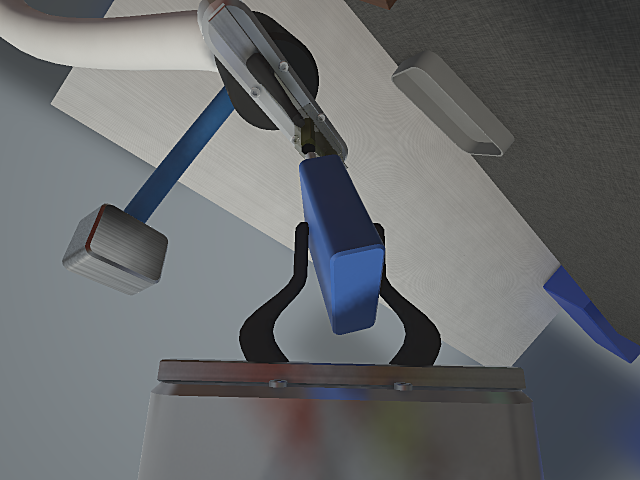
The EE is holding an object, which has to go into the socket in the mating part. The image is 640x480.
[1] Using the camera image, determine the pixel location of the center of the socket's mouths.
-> (321, 165)

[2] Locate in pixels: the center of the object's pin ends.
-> (312, 177)

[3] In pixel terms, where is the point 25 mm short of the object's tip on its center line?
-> (327, 219)

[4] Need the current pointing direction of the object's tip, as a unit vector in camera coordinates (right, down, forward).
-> [-0.23, -0.70, 0.67]

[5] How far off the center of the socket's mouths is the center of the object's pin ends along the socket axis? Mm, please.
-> 7.4 mm

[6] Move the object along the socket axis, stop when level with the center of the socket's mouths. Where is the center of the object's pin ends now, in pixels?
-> (311, 164)

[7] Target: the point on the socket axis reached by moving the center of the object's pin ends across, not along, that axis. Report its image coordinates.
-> (322, 177)

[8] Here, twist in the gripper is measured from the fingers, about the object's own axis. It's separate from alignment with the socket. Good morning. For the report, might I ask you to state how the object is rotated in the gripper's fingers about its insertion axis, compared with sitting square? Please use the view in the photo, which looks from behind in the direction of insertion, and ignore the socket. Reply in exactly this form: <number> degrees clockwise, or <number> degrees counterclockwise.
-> 3 degrees counterclockwise

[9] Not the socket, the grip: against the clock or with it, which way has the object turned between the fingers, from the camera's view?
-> against

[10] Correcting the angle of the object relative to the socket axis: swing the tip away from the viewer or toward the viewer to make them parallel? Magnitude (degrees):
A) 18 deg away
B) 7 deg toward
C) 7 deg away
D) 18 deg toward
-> B

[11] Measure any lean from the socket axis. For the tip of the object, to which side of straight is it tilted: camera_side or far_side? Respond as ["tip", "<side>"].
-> ["tip", "far_side"]

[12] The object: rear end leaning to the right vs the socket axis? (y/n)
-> yes

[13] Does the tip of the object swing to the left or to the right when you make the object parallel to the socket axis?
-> right

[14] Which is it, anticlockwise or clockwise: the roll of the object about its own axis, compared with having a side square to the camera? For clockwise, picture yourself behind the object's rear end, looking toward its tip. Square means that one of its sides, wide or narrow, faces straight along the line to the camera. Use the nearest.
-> clockwise

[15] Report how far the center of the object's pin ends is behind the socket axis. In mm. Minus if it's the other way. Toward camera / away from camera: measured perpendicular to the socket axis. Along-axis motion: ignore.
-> -0.6

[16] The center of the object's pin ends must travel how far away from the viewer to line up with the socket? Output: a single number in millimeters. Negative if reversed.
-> 0.6

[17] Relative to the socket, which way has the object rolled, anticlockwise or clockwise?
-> clockwise

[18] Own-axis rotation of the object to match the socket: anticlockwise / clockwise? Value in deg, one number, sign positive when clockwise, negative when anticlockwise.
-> -30
